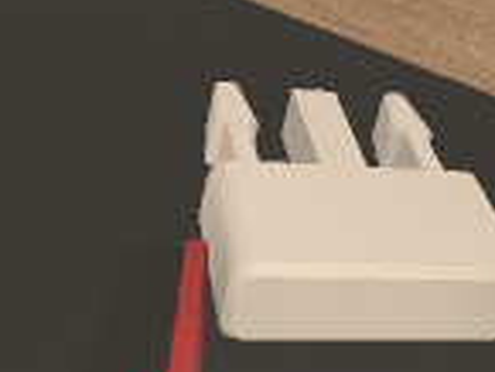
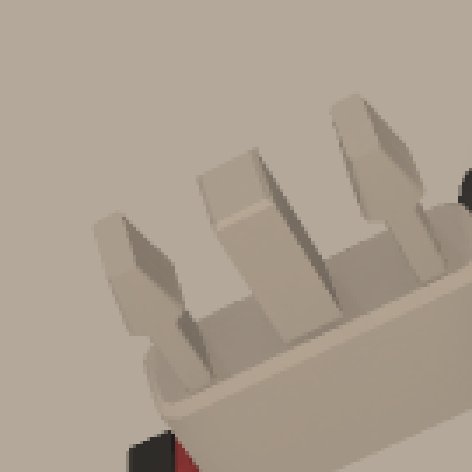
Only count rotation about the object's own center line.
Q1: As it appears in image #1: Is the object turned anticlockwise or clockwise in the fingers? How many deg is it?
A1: 12° clockwise
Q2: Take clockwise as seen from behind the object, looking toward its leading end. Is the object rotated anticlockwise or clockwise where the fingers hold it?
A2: Clockwise
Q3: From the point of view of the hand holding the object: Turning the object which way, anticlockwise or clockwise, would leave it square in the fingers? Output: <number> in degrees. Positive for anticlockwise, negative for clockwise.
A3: 12
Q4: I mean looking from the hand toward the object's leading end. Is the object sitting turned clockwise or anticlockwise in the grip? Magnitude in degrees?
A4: 12° clockwise
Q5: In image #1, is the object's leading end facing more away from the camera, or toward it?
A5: Away
